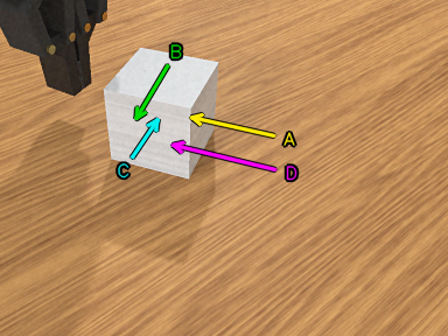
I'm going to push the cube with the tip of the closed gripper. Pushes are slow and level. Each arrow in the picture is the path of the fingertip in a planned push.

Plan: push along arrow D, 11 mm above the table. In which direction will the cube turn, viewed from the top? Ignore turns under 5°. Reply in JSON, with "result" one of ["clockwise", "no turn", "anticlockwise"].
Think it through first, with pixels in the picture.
The push goes from [275, 169] to [173, 145].
In the picture, it goes mostly left.
The center of mass is at [164, 111]. Projected to the push's height, it's at [164, 128].
The push's line passes below the center of mass.
Pushing left, below the center of mass, turns it clockwise.
Answer: {"result": "clockwise"}
